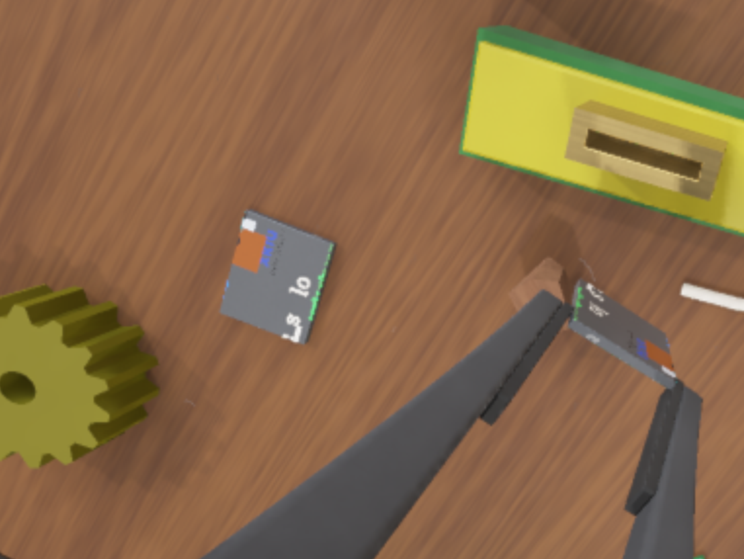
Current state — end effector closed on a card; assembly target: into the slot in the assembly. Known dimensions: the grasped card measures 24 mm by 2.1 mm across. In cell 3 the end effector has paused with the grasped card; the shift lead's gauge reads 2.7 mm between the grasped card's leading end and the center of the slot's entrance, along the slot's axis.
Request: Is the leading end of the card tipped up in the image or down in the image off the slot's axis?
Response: Down
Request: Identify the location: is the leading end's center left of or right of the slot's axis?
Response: Left
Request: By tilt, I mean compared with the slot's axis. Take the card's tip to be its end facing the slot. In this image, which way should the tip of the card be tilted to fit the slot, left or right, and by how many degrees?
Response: Right, 13.1 degrees
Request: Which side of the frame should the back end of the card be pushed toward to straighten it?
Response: Left
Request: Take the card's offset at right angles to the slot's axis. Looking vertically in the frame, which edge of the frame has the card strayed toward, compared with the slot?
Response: The bottom edge
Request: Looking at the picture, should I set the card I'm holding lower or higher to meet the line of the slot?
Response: higher
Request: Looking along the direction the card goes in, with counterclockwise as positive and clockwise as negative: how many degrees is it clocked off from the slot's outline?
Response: -21.5°
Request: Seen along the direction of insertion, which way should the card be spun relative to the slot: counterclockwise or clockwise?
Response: It should be spun counterclockwise.
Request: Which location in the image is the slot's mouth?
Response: (643, 155)
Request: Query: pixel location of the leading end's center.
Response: (621, 309)
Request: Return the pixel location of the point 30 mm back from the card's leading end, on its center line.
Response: (623, 352)
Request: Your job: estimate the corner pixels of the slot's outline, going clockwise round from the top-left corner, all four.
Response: (588, 129), (702, 163), (697, 181), (584, 147)
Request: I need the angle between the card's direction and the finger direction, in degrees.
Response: 14.7°
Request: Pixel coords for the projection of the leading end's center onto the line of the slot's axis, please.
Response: (641, 157)
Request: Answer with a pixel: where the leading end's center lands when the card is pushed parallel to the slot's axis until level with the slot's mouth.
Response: (623, 305)
